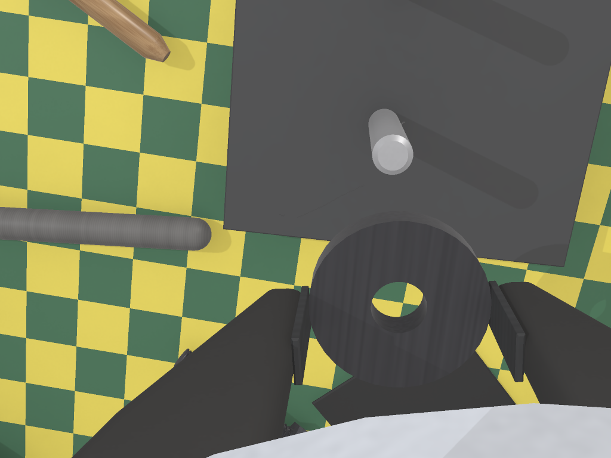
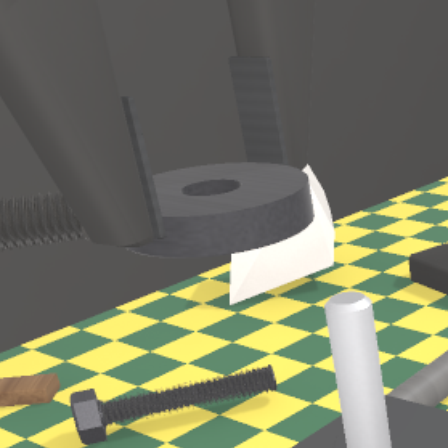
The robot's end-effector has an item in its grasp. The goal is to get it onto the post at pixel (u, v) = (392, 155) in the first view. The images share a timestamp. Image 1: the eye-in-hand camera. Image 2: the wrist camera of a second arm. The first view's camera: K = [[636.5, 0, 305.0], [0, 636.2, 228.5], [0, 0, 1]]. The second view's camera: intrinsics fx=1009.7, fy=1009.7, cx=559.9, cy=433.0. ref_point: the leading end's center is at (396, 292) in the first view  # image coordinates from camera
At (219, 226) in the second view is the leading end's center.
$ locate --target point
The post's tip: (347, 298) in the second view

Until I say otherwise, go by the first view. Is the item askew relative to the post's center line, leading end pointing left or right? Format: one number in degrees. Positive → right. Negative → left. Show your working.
Leading end at (396, 292)
10 mm back along its center line: (399, 314)
If it were straight, that would be at (399, 314)
The difference has a component of 0.1 px right
At about 5.58 px/mm, that's 0.1 / 5.58 = 0.0 mm
Its rear end leans asin(0.0 / 10) = 0° that way
Answer: 0

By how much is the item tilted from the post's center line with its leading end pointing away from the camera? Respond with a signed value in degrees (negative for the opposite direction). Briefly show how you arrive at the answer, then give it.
If it were straight, the item would be seen about 23° from end-on
It's seen about 23° from end-on
Its rear end leans 23 - 23 = 0°
Answer: 0

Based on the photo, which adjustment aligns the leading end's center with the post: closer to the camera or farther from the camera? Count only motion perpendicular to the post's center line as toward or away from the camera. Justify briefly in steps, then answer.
The first view: leading end at (396, 292), post at (392, 155)
The second view: leading end at (219, 226), post at (347, 298)
Let g be the gap along the axis, d the offset away from the first view's camera, and s the offset to the right in the first view
s ≈ -4.5 mm
In the first view it looks 25.8 mm out along the axis: 0.2 g + 0.98 d + 0.09 s = 25.8
In the second view it looks 15.2 mm out along the axis: 0.93 g + 0.15 d - 0.32 s = 15.2
Solving: g = 10.8 mm, d = 24.5 mm
Answer: closer

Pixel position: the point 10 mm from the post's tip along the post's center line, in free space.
(395, 166)

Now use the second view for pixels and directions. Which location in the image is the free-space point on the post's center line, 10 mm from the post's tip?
(339, 243)

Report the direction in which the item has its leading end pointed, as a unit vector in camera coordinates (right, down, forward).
[0.04, 0.87, 0.49]

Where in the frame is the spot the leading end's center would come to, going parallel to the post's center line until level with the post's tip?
(230, 282)

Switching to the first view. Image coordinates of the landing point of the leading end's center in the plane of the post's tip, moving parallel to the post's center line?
(393, 273)
